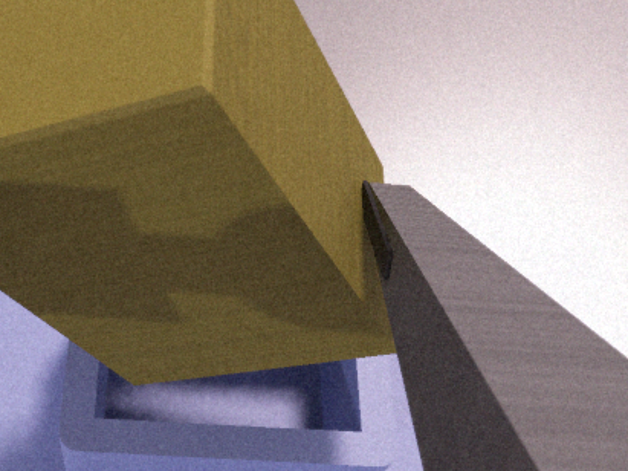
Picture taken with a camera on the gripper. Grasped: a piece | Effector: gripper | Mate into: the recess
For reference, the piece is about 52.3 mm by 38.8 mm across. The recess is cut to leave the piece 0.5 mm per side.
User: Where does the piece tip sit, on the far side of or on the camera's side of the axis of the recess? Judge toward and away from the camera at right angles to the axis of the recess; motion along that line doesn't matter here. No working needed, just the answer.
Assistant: Far side

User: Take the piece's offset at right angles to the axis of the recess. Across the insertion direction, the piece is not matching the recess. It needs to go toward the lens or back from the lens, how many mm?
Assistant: Toward the lens, 5 mm.
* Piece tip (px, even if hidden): [260, 277]

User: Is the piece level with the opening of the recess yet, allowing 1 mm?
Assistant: No

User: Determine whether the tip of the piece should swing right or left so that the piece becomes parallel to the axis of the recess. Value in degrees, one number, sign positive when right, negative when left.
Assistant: -27.4
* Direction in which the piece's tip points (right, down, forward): [0.45, 0.51, 0.74]

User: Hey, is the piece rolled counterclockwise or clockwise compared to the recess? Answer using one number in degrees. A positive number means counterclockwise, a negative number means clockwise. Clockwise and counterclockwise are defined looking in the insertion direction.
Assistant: -1.0
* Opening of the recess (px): [228, 332]
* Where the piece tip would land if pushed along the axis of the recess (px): [250, 316]

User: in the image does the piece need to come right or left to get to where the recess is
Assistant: left

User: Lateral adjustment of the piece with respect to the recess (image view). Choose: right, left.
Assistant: Left
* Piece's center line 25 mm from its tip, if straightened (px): [277, 211]
